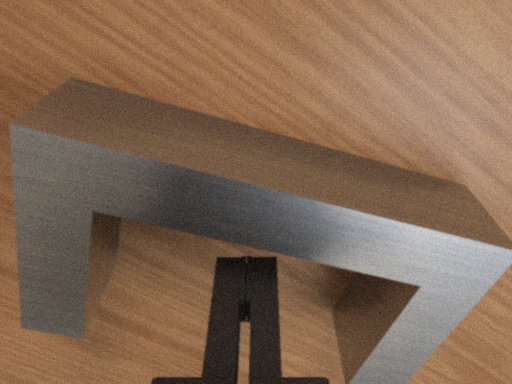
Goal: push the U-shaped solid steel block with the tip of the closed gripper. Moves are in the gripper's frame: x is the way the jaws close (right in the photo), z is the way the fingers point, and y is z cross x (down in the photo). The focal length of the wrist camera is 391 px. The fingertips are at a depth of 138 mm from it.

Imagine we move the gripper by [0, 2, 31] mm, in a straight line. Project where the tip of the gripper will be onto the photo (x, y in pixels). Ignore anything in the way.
[249, 215]

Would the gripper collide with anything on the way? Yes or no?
Yes

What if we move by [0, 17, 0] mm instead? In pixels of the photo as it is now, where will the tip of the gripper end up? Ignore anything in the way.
[248, 298]

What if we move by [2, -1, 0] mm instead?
[253, 265]
